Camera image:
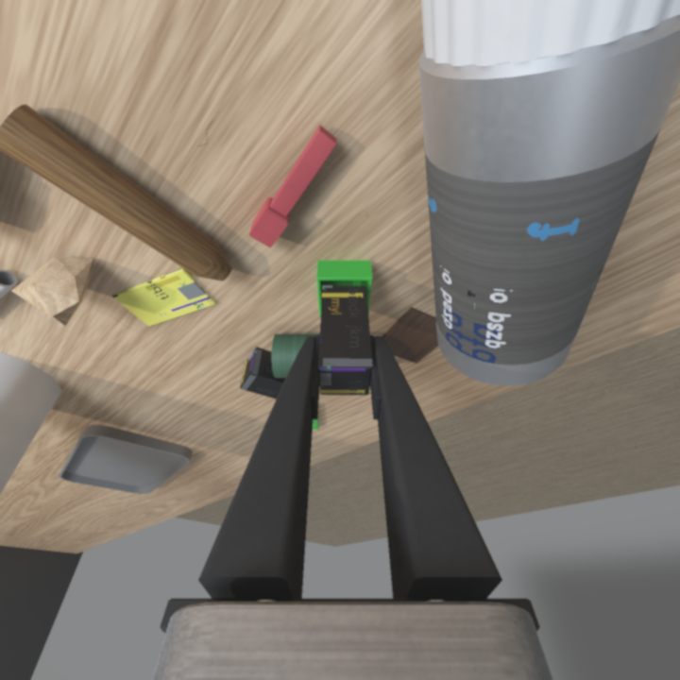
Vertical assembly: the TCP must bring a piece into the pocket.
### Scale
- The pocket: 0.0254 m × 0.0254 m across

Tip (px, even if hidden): (344, 300)
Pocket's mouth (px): (344, 298)
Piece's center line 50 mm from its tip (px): (345, 378)
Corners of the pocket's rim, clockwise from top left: (319, 280), (369, 280), (366, 314), (321, 314)
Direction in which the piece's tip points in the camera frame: [0.00, -0.77, 0.64]
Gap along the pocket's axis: 1.6 mm
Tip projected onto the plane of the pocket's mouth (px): (344, 298)

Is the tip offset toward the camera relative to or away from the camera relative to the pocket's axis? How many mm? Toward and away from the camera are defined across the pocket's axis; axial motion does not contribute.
0.0 mm
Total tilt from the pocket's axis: 0 degrees
